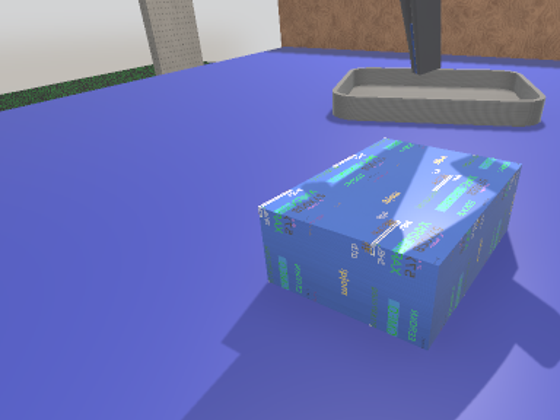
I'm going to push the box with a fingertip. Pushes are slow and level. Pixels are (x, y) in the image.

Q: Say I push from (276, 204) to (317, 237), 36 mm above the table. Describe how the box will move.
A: It slides, and turns counterclockwise by about 25° (seen from above).
